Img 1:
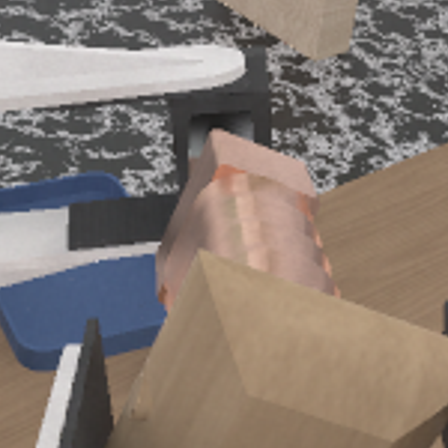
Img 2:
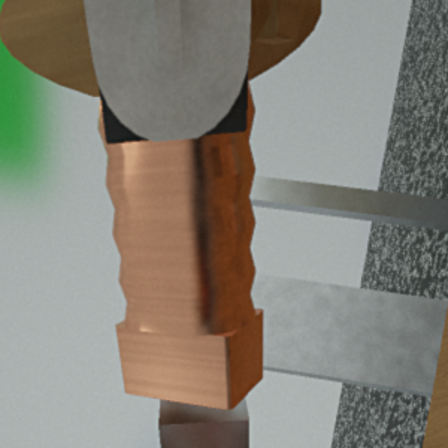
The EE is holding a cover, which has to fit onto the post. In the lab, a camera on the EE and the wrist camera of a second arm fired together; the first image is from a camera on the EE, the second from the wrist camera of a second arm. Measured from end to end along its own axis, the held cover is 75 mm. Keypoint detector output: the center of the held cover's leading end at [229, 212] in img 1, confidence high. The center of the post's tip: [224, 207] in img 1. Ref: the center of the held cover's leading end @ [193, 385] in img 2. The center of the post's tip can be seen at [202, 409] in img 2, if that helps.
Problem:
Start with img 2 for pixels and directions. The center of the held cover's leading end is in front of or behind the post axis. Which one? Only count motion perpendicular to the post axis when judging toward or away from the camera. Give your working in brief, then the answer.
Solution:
Img 2: leading end at [193, 385], post at [202, 409]
Img 1: leading end at [229, 212], post at [224, 207]
Let g be the gap along the axis, d the offset away from img 2's camera, and s the offset to the right in img 2
s ≈ -1.8 mm
In img 2 it looks 5.4 mm out along the axis: 0.86 g + 0.51 d = 5.4
In img 1 it looks 0.7 mm across the axis (right is positive): 1.0 d + 0.05 s = 0.7
Solving: g = 5.8 mm, d = 0.8 mm
Answer: Behind

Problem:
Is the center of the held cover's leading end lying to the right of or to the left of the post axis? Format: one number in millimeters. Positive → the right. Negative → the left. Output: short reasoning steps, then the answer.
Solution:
Leading end at [193, 385], post at [202, 409]
Gap along the axis ≈ 5.8 mm
Pushed straight on, it lands at [195, 407]
Its miss has a component of 7.6 px to the left
Scale that way ≈ 4.31 px/mm
Offset = 7.6 / 4.31 = 1.8 mm
Answer: -1.8

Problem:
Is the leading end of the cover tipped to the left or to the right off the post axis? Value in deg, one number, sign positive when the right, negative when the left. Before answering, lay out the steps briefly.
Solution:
Leading end at [193, 385]
30 mm back along its center line: [184, 245]
If it were straight, that would be at [185, 248]
The difference has a component of 1.6 px to the left
At about 5.12 px/mm, that's 1.6 / 5.12 = 0.3 mm
Its back end leans asin(0.3 / 30) = 1° that way, so its leading end points to the right
Answer: 1

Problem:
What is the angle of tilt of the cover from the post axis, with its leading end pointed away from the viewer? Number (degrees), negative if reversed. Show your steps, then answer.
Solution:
Leading end at [193, 385]
30 mm back along its center line: [184, 245]
If it were straight, that would be at [185, 248]
The difference has a component of 3.1 px away from the viewer
At about 1.36 px/mm, that's 3.1 / 1.36 = 2.3 mm
Its back end leans asin(2.3 / 30) = 4° that way, so its leading end points toward the viewer
Answer: -4

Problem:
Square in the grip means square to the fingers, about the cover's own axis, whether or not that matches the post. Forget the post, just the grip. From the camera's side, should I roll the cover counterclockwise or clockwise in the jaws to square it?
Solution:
counterclockwise

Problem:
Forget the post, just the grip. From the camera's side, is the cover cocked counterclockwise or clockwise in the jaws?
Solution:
clockwise

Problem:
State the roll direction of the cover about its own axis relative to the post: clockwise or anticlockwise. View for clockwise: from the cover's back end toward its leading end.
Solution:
Clockwise

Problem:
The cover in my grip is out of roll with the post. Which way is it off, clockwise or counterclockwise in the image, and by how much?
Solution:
Clockwise, by 28°.

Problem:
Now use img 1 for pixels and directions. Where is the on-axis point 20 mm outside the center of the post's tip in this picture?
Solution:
[226, 259]

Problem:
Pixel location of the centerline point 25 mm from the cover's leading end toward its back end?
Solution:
[242, 279]

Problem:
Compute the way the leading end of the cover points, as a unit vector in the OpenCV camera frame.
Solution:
[-0.05, -0.52, 0.86]

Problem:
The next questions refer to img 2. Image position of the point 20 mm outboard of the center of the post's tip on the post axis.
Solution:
[198, 326]

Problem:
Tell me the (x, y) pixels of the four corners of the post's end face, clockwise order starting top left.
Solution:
[160, 399], [245, 394], [249, 420], [158, 425]

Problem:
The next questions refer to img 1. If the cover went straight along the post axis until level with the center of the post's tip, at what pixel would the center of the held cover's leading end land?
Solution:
[228, 197]
